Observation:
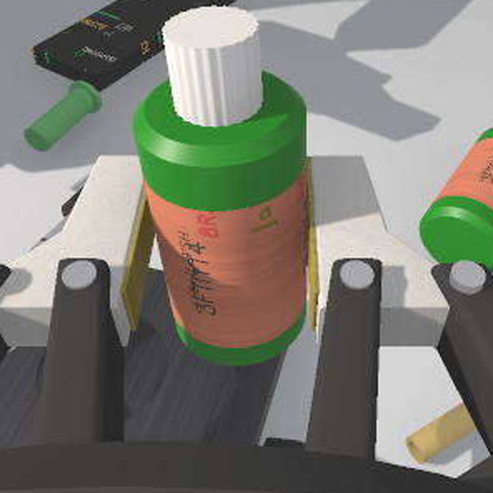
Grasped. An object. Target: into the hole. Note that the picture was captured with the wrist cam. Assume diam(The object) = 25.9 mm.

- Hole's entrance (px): [103, 365]
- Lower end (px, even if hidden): [241, 314]
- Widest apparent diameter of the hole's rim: 140 px
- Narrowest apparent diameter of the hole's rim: 110 px
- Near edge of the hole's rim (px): [111, 426]
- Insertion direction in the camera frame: [0.00, 0.73, 0.68]
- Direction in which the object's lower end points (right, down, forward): [0.03, 0.77, 0.63]
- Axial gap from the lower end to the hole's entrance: 23.5 mm
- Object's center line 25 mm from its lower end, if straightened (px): [235, 230]
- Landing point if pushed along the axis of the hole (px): [245, 375]
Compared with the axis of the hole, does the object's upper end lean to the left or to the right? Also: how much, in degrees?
Left, 1°
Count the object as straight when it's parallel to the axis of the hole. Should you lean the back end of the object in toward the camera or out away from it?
toward
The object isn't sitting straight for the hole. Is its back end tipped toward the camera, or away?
Away
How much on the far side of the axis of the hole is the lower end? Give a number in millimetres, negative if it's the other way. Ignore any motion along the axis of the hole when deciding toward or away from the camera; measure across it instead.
-12.3
